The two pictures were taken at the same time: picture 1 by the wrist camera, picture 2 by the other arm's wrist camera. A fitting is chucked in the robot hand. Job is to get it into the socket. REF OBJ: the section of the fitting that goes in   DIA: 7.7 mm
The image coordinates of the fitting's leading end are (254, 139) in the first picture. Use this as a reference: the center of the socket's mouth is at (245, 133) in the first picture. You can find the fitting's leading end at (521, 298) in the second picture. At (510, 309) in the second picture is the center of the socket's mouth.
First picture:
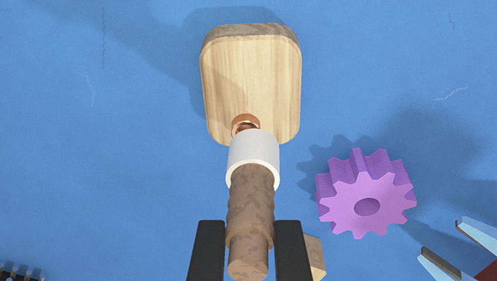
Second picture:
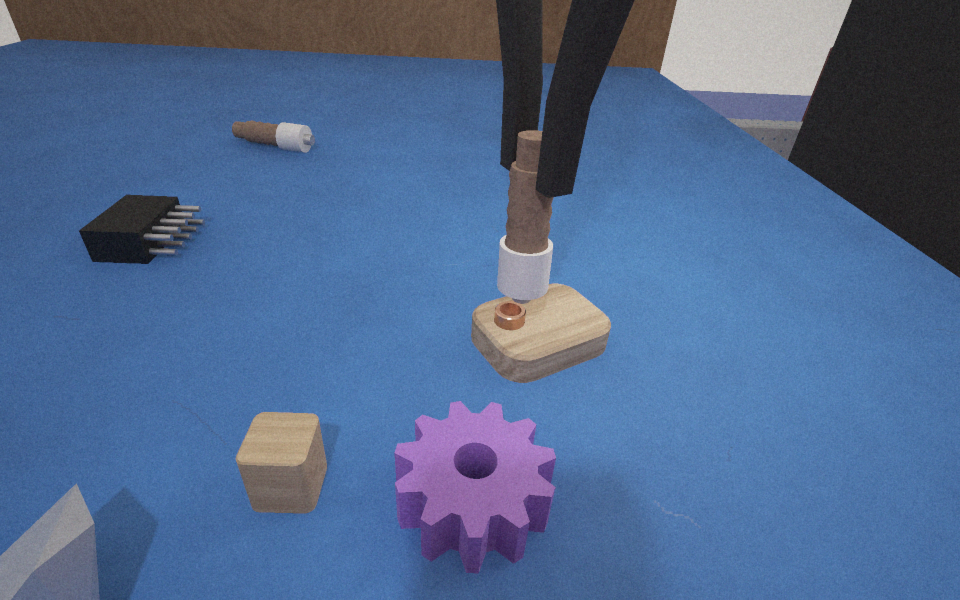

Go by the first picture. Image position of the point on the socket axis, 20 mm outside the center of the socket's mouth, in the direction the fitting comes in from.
(245, 164)
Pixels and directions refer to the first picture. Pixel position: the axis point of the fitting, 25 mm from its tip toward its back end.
(252, 182)
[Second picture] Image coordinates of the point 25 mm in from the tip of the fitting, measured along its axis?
(526, 240)
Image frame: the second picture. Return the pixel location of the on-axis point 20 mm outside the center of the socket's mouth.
(515, 266)
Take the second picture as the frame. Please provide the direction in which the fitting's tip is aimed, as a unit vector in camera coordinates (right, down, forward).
[-0.03, 0.84, 0.54]
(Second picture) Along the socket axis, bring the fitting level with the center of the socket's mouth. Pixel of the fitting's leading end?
(519, 313)
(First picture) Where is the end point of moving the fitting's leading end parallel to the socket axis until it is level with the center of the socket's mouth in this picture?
(254, 129)
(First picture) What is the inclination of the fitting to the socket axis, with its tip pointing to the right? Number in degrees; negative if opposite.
+2
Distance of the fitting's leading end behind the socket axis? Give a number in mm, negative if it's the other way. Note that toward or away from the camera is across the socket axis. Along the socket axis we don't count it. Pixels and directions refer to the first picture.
-2.0
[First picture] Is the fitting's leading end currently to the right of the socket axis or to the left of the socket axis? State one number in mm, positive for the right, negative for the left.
+3.7
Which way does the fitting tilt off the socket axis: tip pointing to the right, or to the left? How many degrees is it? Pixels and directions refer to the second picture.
1 deg right
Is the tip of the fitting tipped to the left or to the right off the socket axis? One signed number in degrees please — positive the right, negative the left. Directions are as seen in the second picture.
+1
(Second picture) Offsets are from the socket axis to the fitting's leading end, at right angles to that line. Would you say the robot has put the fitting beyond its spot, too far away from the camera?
No
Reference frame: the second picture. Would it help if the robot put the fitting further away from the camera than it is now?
Yes
